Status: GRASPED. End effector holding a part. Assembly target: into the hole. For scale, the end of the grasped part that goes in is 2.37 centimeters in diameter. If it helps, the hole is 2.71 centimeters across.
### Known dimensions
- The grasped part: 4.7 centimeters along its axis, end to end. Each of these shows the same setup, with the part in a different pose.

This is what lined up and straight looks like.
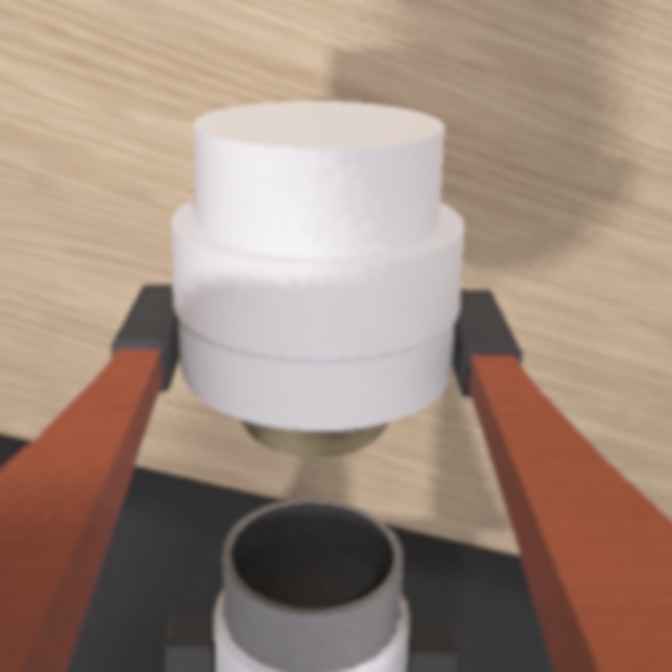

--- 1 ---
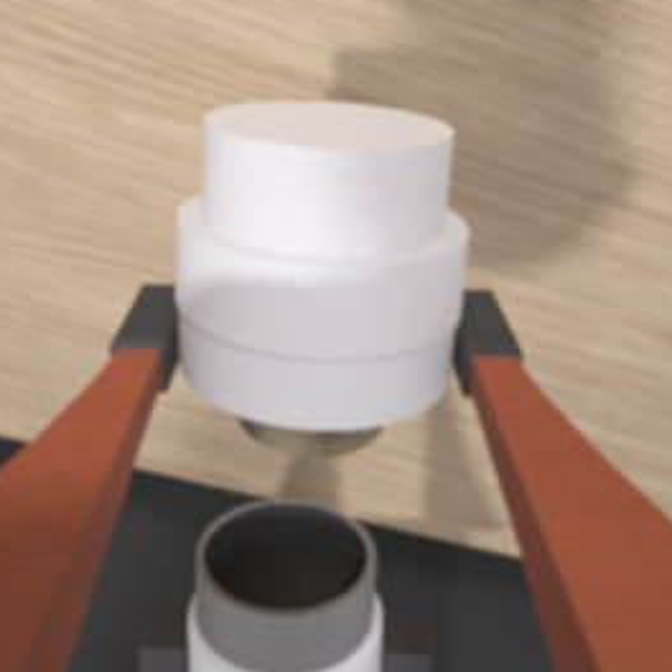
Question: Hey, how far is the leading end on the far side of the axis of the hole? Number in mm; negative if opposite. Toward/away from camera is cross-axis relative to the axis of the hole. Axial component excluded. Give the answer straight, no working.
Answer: +0.5
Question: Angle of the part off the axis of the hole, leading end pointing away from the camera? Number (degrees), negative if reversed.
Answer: 0
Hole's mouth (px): (285, 552)
